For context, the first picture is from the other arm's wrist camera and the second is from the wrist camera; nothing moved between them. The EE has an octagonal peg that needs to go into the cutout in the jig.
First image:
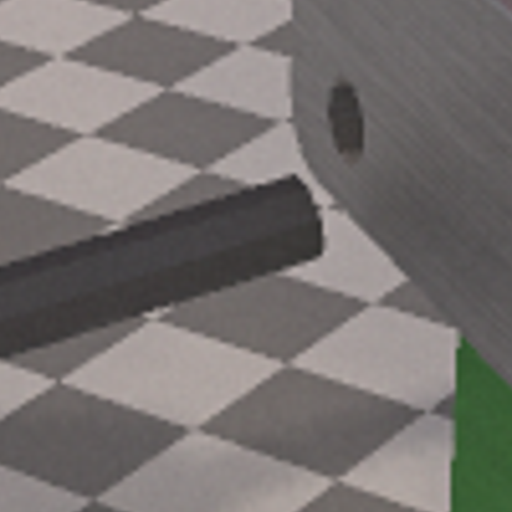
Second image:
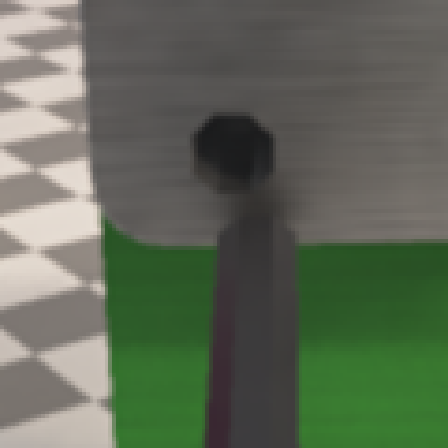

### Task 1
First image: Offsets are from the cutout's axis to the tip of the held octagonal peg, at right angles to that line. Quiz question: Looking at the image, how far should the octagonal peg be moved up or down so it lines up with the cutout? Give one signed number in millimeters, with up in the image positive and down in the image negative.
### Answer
+8.0 mm
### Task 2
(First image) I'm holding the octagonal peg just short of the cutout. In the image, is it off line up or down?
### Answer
down
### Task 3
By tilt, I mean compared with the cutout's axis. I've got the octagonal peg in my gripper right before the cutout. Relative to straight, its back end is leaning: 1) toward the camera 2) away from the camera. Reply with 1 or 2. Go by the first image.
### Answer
2
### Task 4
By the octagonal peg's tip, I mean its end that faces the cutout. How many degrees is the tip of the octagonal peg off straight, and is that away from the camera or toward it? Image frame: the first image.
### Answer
4°, toward the camera
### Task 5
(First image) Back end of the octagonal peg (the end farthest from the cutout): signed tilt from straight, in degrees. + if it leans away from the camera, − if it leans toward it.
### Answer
4°
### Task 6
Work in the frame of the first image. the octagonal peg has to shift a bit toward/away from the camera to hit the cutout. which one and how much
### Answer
toward, 1.6 mm
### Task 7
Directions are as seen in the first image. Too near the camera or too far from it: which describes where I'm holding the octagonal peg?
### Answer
Too far from it.
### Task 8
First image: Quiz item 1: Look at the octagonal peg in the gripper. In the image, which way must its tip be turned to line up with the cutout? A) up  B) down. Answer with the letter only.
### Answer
B
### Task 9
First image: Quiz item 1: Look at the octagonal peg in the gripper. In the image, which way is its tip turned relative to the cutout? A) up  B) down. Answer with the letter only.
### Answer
A
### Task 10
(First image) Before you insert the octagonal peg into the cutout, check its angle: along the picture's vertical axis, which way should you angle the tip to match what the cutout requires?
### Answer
Down
